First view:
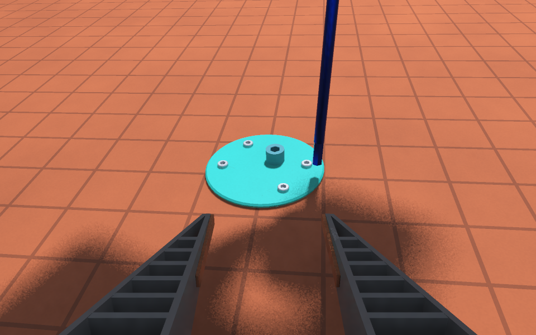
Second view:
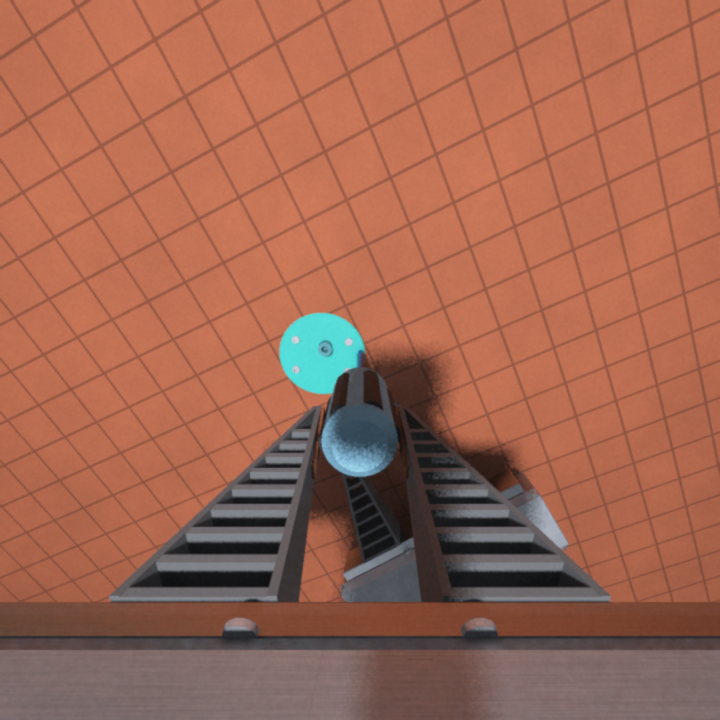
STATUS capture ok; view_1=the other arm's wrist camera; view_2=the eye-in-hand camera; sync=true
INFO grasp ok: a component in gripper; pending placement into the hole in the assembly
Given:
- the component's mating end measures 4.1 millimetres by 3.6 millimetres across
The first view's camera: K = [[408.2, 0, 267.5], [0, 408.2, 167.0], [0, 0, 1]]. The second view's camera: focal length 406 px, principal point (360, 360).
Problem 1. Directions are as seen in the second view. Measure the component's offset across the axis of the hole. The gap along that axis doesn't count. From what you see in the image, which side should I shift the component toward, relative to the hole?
The left
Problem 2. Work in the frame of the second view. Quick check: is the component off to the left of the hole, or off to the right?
It's off to the right.
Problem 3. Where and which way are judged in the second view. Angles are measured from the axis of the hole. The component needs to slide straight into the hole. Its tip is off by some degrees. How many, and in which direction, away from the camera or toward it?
8 degrees, away from the camera.
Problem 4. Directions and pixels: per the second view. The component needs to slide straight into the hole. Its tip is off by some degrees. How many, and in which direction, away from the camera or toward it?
8 degrees, away from the camera.
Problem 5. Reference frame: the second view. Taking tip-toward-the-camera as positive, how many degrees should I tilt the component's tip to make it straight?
8 degrees
